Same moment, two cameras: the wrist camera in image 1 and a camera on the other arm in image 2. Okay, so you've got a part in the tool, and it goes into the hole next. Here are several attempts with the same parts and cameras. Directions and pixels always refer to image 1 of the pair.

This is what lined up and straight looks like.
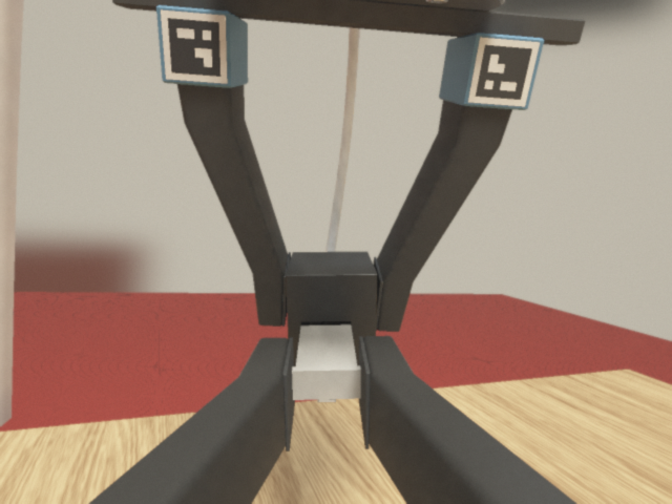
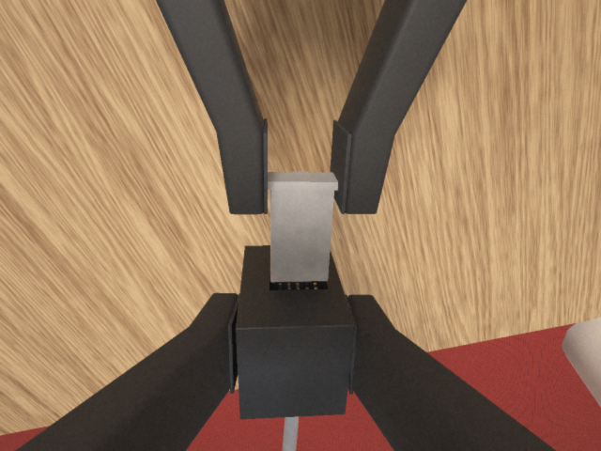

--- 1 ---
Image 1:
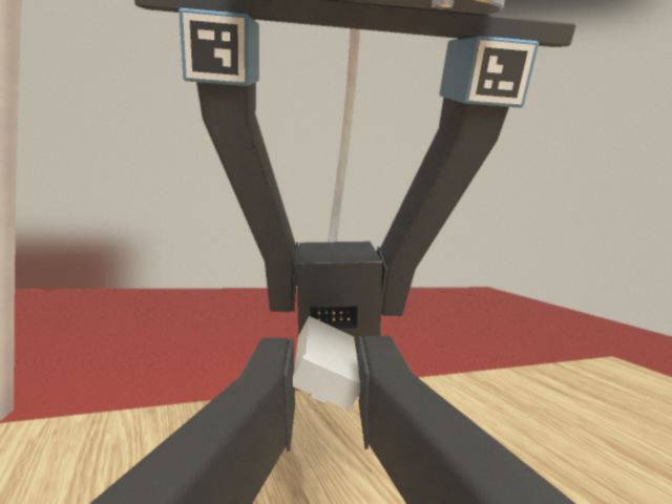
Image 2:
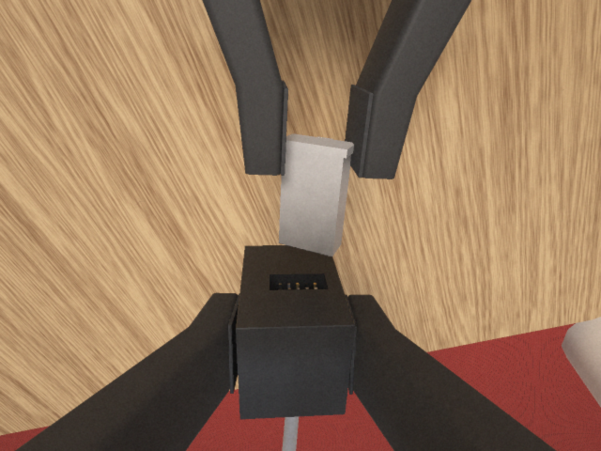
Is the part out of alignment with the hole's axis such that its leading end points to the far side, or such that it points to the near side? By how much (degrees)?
far side, 0.9°
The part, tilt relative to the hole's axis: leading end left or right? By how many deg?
right, 1.4°
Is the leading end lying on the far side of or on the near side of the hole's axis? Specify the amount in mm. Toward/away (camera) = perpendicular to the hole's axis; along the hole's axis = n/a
far side, 1.2 mm
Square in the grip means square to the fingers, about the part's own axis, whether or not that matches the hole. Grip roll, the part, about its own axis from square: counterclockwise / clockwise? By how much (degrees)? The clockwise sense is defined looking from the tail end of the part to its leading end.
clockwise, 27.2°
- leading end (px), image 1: (326, 336)
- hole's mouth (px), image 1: (334, 317)

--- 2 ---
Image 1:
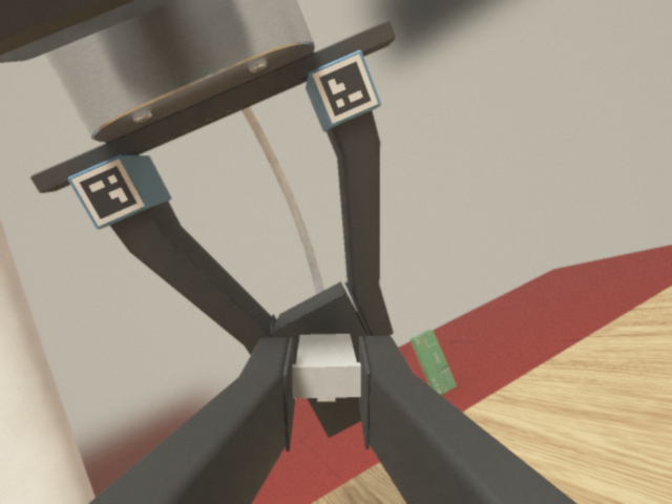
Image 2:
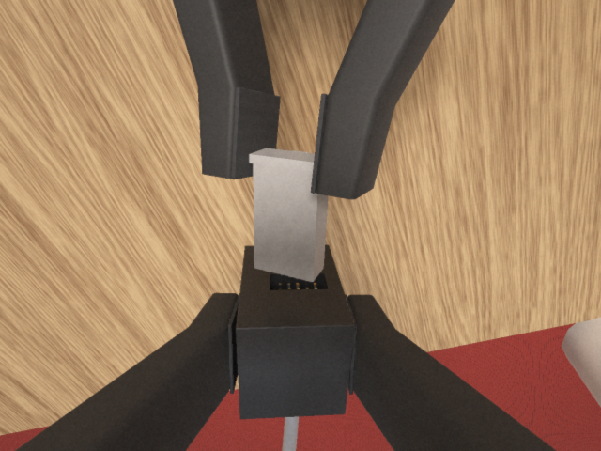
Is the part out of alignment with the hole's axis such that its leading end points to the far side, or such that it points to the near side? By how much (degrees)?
near side, 2.0°
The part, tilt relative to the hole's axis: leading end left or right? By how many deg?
left, 0.7°
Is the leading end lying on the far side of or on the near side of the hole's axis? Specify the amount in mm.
near side, 9.8 mm
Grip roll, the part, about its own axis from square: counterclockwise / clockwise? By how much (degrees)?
0.0°
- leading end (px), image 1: (325, 345)
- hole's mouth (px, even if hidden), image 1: (329, 365)
